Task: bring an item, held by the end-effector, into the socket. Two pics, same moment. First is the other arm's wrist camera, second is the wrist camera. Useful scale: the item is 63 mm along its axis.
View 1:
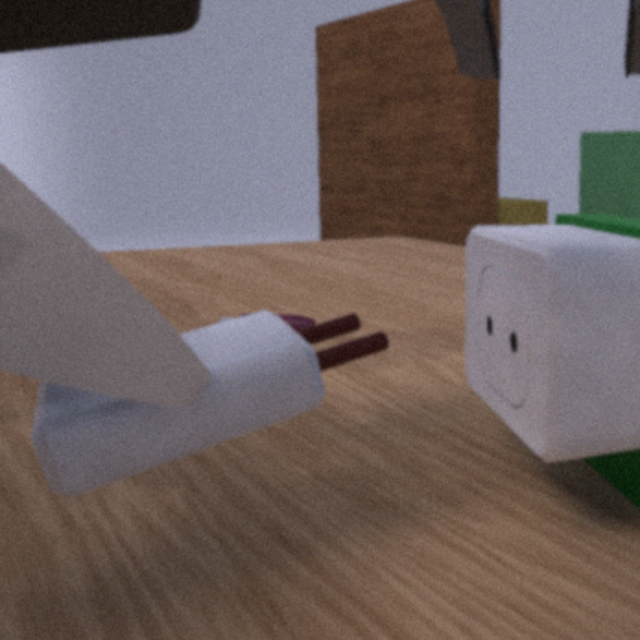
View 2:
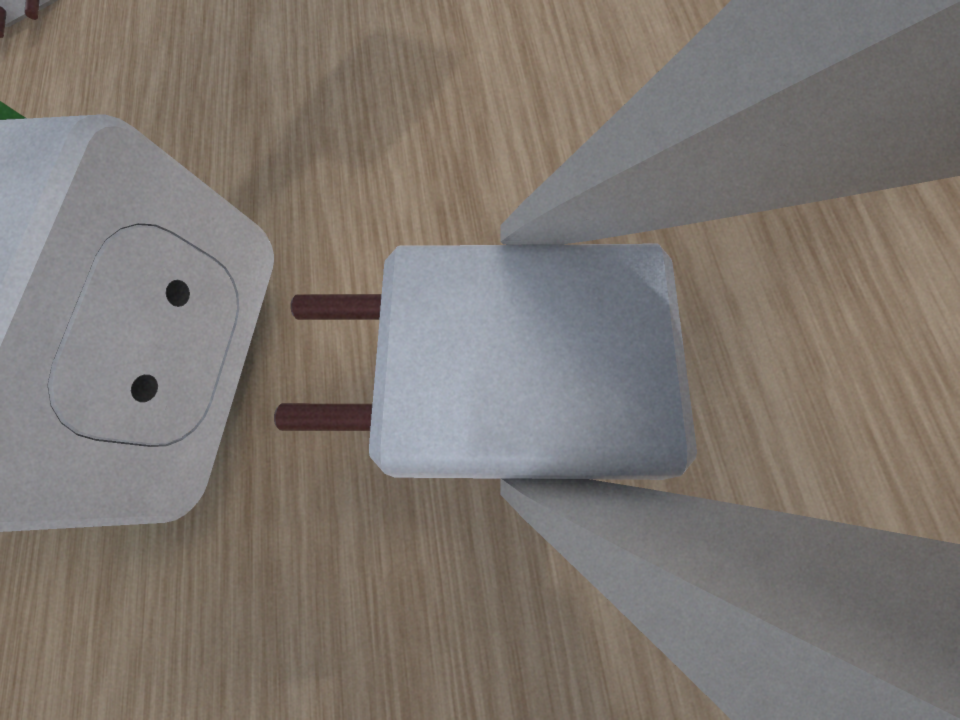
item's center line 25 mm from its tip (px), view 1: (257, 366)
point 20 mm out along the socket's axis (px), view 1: (420, 339)
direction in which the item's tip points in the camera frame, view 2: [-1.00, 0.00, 0.03]
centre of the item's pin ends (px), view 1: (371, 329)
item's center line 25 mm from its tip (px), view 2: (438, 359)

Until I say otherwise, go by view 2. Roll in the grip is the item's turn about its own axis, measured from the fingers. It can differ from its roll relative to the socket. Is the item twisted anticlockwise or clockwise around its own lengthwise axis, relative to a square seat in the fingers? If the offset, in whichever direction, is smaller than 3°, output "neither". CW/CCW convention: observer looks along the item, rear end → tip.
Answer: clockwise

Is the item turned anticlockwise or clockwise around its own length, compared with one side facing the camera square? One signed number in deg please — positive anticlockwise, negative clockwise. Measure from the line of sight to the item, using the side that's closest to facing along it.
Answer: -18
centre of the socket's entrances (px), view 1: (501, 333)

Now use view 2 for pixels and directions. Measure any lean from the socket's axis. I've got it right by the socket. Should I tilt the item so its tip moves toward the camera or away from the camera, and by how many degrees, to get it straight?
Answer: Tip away from the camera, 14°
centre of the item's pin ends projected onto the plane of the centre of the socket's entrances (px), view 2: (145, 342)
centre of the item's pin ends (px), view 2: (287, 359)

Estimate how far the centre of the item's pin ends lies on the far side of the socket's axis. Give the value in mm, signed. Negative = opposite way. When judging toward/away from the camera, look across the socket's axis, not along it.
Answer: -3.1

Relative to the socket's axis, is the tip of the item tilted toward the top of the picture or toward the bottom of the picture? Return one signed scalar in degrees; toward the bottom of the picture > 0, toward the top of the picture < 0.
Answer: 7
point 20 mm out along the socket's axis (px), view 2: (248, 350)
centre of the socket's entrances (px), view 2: (161, 339)
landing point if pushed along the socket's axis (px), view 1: (499, 321)

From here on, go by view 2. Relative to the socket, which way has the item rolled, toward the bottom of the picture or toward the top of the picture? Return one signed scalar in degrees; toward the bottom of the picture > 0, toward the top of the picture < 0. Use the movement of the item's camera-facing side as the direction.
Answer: -3

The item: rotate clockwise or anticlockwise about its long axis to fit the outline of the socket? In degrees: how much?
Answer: 3° anticlockwise
